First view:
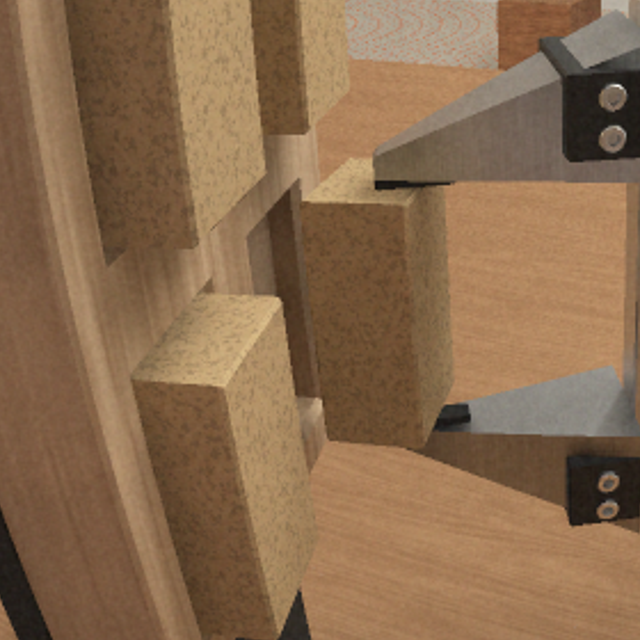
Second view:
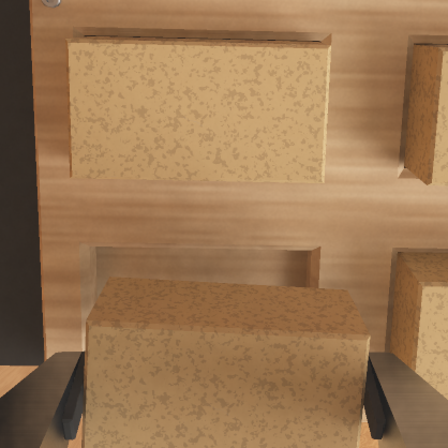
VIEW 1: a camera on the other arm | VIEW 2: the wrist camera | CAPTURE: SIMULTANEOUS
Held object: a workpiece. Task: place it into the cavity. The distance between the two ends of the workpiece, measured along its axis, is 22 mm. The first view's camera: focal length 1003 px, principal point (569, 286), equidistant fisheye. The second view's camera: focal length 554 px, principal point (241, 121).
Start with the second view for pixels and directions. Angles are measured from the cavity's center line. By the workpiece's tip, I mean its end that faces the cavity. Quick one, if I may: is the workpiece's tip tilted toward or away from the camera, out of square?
Away

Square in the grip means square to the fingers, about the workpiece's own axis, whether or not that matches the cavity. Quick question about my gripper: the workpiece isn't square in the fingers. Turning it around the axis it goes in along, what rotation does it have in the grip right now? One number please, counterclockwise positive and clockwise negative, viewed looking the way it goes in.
-3°

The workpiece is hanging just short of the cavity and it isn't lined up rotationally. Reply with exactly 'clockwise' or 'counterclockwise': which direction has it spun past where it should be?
clockwise

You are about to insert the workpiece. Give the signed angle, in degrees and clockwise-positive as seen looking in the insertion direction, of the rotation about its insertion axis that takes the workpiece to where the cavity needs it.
-3°

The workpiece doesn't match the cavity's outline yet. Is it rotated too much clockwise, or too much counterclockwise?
It's rotated too much clockwise.

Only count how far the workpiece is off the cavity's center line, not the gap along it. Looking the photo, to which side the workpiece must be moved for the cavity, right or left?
Left

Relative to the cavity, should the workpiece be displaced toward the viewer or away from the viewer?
Toward the viewer

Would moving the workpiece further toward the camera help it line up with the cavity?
Yes
